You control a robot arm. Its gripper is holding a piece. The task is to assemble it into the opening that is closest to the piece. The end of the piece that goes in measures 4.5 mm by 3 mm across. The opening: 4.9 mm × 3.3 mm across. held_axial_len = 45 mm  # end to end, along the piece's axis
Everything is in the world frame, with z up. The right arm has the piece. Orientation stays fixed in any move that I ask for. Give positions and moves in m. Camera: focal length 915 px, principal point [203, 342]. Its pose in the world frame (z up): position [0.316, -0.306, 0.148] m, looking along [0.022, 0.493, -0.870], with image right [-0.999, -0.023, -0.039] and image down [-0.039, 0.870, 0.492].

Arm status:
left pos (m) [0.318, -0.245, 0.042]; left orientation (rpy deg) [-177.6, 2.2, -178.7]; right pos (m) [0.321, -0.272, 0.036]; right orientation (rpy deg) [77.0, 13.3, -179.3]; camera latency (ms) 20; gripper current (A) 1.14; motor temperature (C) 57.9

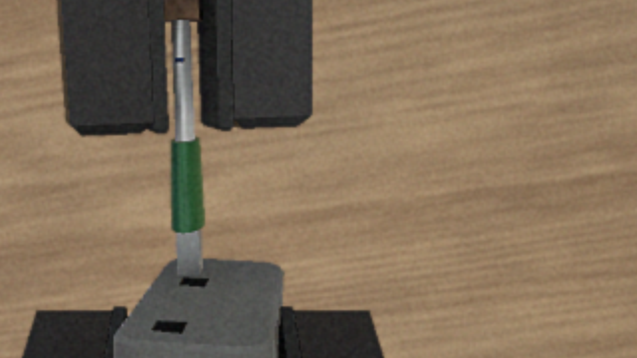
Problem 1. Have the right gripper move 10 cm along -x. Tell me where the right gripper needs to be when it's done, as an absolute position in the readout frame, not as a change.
[0.221, -0.272, 0.036]

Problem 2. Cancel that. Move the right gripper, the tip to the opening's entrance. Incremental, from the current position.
[-0.001, 0.001, 0.001]
